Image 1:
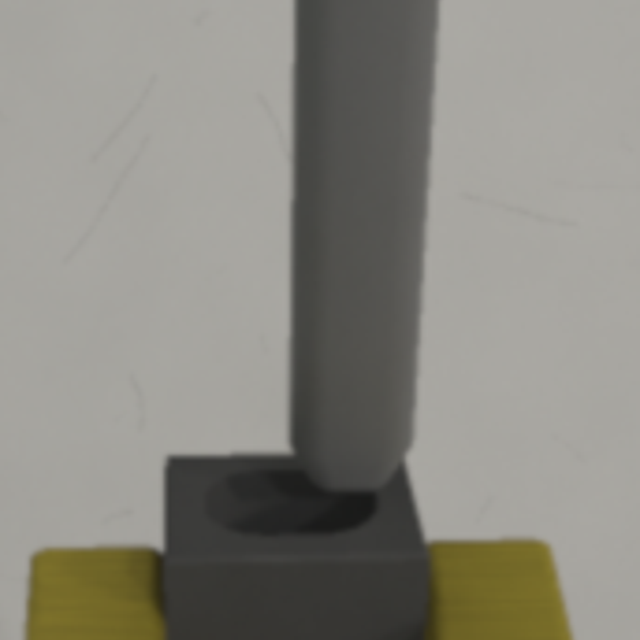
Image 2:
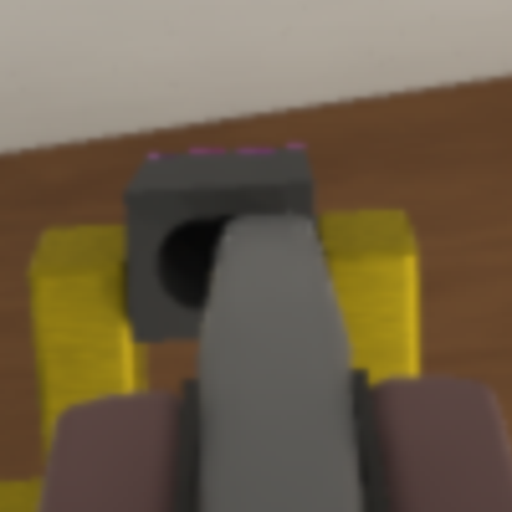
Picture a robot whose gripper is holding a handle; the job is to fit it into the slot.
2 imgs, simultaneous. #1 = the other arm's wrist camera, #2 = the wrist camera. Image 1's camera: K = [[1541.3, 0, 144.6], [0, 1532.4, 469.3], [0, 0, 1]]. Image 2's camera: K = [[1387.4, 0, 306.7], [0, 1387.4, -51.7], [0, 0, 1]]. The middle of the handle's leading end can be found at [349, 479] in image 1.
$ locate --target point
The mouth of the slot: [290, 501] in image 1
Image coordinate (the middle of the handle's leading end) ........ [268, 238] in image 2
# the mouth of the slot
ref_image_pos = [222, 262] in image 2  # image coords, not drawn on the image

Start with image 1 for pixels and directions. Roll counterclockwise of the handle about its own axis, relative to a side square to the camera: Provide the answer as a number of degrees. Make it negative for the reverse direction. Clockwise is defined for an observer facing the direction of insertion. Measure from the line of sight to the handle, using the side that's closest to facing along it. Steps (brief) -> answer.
Across its leading end, its midline runs from [312, 480] to [386, 478]
Square to the camera, that would run from [312, 478] to [386, 480]
So it's rolled about 7° counterclockwise
Final answer: 7
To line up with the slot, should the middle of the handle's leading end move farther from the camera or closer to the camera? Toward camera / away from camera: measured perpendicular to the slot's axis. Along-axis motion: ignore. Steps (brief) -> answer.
Leading end at [349, 479], slot at [290, 501]
Gap along the axis ≈ 0.5 mm
Pushed straight in, it lands at [349, 484]
Its miss has a component of 18.8 px farther from the camera
Scale that way ≈ 5.91 px/mm
Offset = 18.8 / 5.91 = 3.2 mm
Final answer: closer
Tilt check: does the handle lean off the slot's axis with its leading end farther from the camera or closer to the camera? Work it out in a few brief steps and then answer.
Leading end at [349, 479]
30 mm back along its center line: [361, 158]
If it were straight, that would be at [362, 163]
The difference has a component of 4.8 px farther from the camera
At about 4.34 px/mm, that's 4.8 / 4.34 = 1.1 mm
Its tail end leans asin(1.1 / 30) = 2° that way, so its leading end points closer to the camera
Final answer: closer
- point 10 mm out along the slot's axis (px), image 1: [291, 403]
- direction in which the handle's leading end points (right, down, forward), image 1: [0.03, 0.87, 0.49]
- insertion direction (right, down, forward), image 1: [0.03, 0.85, 0.52]
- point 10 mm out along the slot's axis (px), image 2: [220, 280]
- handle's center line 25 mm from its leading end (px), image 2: [270, 273]
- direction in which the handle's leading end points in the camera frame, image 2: [-0.03, 0.07, 1.00]
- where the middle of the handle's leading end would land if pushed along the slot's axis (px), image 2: [268, 237]
